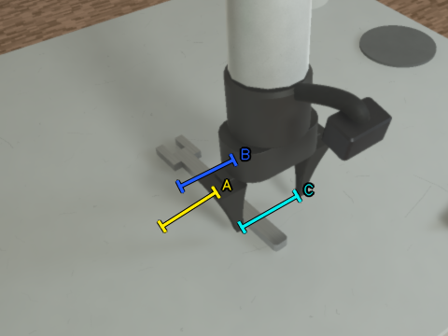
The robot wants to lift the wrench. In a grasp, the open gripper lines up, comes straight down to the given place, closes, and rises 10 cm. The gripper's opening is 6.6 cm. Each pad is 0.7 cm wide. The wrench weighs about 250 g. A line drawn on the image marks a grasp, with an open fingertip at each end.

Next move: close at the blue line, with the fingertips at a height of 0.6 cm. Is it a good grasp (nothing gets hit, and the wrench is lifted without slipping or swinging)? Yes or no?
Yes
